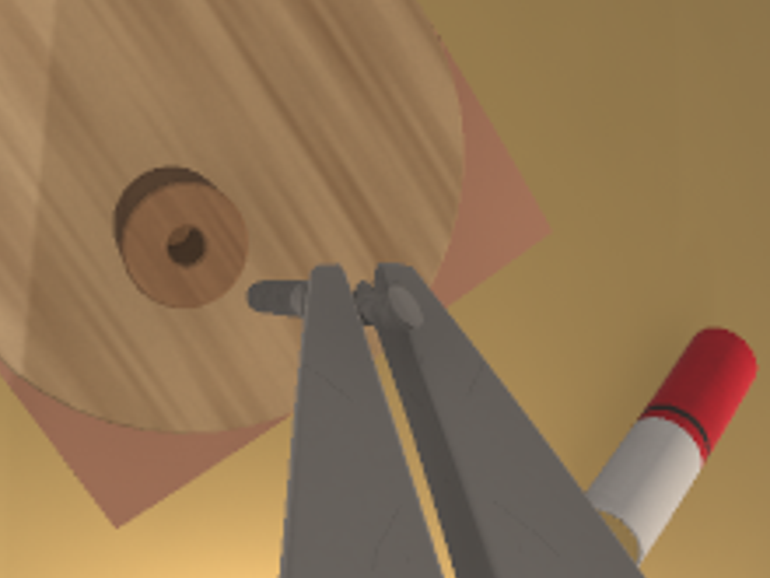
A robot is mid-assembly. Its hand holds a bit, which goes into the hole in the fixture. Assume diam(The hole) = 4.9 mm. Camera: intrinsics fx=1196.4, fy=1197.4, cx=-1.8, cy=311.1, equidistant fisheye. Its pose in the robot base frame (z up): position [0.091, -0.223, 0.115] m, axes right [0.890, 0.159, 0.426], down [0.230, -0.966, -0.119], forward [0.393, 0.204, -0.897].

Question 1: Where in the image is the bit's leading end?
(261, 296)
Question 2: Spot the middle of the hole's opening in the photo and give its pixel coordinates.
(185, 246)
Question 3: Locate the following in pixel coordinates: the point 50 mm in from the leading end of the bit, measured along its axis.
(371, 303)
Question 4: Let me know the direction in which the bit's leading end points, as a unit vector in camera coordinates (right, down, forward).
[0.03, -0.02, 1.00]
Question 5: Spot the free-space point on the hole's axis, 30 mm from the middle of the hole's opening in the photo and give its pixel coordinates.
(222, 301)
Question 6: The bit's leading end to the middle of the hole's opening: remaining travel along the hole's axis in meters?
Unclear from nearly end-on: probably 0.0000 to 0.0130 m. A side view would help.
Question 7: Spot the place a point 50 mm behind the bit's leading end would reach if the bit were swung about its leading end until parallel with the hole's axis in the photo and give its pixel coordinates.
(365, 426)
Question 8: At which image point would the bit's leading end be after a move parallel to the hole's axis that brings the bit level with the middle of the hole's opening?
(260, 296)
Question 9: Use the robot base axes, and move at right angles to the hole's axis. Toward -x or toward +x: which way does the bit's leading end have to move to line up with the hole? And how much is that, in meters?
-x, 0.0105 m
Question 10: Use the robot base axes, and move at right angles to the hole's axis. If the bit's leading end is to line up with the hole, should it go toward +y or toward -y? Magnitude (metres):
+y, 0.0041 m
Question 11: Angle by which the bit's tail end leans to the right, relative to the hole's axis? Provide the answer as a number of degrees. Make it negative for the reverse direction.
0
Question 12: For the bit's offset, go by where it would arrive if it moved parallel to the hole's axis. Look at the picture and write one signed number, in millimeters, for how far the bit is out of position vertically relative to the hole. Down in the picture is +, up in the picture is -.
+6.2 mm
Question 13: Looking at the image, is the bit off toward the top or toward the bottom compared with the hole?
It's off toward the bottom of the image.
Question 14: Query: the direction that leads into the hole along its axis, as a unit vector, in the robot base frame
[0.36, 0.43, -0.83]
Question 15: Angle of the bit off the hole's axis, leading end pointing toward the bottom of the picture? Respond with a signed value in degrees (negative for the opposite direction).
12
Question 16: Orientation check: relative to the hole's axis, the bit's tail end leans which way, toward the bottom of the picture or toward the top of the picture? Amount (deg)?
up, 12 deg
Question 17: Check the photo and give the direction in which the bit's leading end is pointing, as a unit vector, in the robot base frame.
[0.41, 0.23, -0.88]
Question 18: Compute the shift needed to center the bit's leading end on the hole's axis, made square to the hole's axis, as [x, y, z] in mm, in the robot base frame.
[-10.5, 4.1, -2.4]
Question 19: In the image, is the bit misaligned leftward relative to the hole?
No
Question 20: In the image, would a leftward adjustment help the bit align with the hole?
Yes
